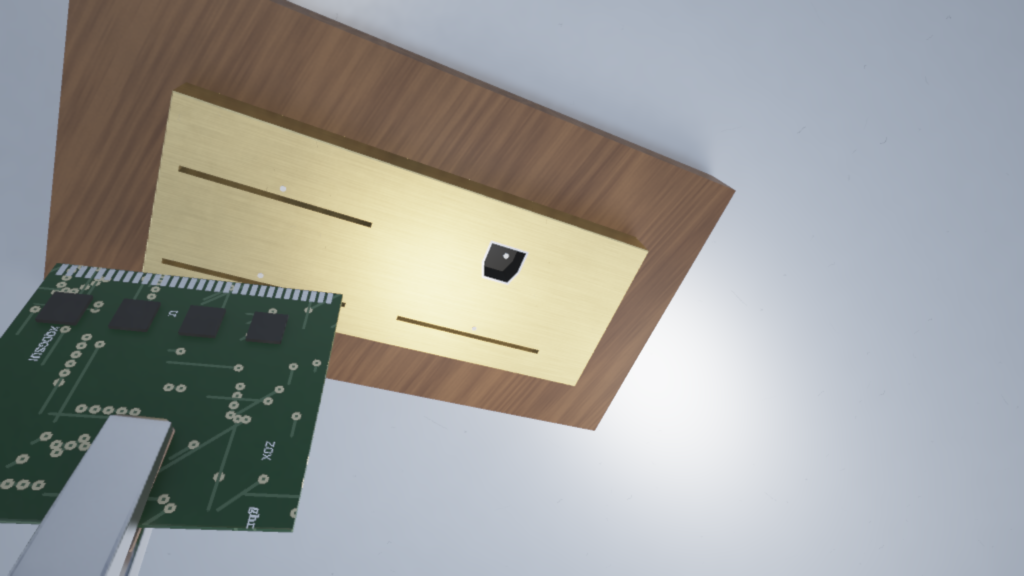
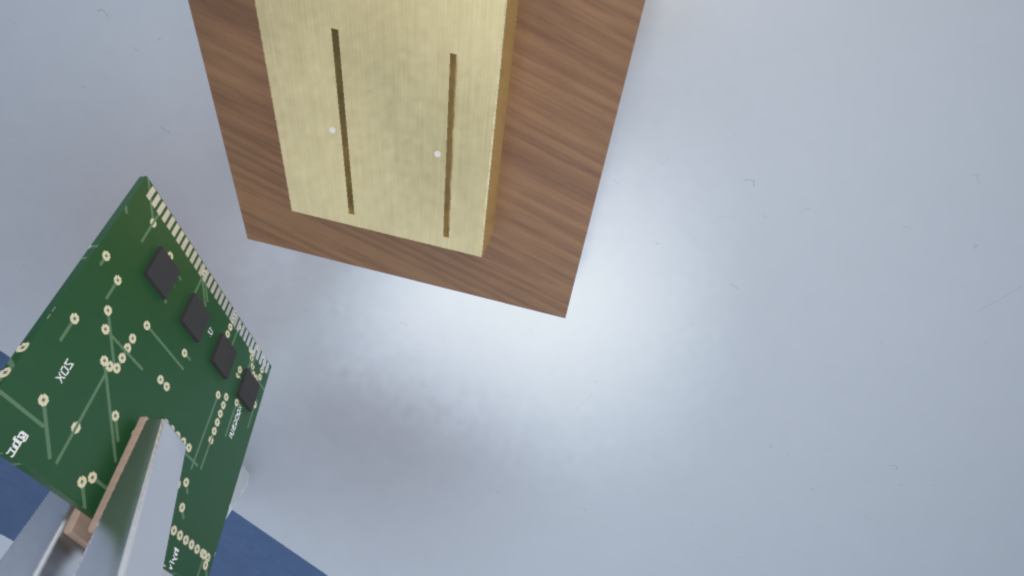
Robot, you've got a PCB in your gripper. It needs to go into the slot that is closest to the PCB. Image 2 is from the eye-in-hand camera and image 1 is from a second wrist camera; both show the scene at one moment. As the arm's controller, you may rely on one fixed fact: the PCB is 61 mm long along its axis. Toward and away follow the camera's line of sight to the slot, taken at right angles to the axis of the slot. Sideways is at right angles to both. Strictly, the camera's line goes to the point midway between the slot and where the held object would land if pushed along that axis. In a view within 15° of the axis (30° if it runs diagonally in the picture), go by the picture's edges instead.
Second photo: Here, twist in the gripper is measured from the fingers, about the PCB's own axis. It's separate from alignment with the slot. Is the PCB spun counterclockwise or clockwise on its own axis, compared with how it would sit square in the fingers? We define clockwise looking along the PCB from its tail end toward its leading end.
counterclockwise
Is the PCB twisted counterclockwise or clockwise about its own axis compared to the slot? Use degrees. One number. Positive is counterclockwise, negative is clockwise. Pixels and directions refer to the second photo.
13
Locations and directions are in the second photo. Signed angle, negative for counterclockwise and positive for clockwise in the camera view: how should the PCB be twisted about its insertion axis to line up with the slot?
13°
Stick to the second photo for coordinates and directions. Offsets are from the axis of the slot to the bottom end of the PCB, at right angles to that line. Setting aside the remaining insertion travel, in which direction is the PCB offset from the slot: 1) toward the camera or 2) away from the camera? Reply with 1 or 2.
2
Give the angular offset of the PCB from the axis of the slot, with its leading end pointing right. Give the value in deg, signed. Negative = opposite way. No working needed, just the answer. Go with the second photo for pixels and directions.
-14
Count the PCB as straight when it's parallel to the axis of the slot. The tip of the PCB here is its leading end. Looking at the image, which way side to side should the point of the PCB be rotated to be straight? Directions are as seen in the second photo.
Right
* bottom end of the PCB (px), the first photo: (206, 280)
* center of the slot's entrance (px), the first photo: (280, 198)
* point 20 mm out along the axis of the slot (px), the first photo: (271, 219)
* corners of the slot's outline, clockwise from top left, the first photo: (180, 165), (371, 222), (369, 227), (179, 171)
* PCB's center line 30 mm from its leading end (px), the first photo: (161, 379)
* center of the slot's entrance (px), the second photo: (344, 132)
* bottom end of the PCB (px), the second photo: (216, 285)
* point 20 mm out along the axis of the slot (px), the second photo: (314, 162)
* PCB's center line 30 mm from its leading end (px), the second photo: (172, 384)
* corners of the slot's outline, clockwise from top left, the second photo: (331, 30), (338, 31), (354, 213), (348, 212)
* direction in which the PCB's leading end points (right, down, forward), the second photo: [-0.06, -0.70, 0.71]
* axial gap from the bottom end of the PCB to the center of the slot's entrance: 70 mm
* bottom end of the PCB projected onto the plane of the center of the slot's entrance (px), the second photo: (342, 153)
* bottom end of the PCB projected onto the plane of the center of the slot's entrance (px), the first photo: (257, 187)
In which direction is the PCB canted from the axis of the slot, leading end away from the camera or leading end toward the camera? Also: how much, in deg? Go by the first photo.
toward, 17 degrees
